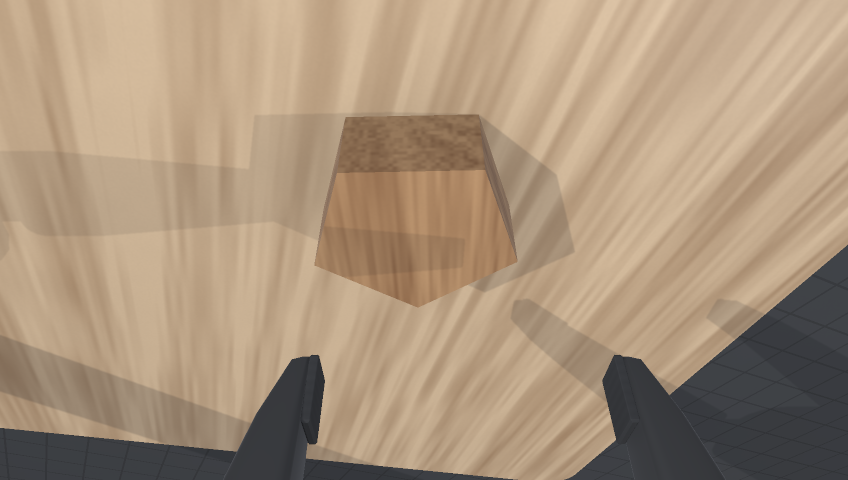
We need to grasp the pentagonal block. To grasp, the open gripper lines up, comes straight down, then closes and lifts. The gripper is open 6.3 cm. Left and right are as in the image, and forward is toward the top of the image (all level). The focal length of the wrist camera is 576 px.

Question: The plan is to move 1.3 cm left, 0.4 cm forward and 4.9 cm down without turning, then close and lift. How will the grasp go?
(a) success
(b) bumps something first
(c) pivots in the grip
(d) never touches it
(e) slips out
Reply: a

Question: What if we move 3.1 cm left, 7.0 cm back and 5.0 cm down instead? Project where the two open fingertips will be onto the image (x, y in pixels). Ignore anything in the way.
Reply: (278, 347) and (448, 347)

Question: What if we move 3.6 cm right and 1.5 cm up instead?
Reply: (489, 432) and (798, 432)
